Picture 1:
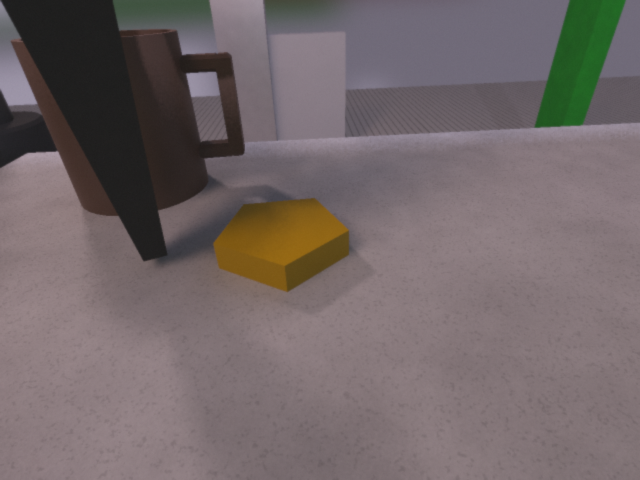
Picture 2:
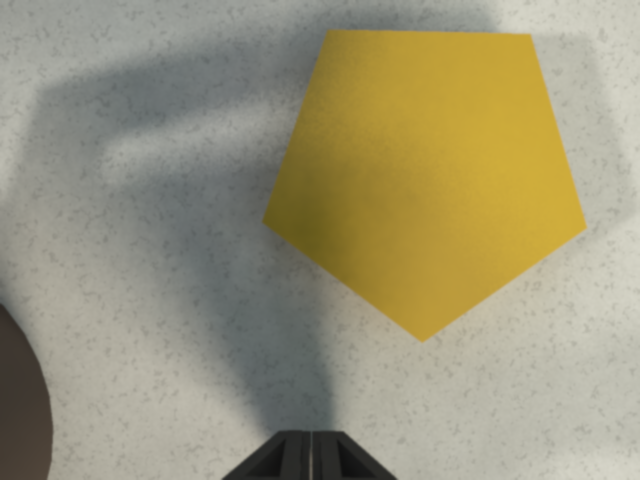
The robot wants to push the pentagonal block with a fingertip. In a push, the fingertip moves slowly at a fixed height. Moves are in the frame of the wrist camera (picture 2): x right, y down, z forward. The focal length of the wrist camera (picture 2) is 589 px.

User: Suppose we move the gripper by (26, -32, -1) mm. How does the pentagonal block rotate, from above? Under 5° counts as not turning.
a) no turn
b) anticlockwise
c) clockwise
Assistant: b

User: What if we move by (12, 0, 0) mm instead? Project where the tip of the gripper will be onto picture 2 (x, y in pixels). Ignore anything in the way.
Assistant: (370, 456)
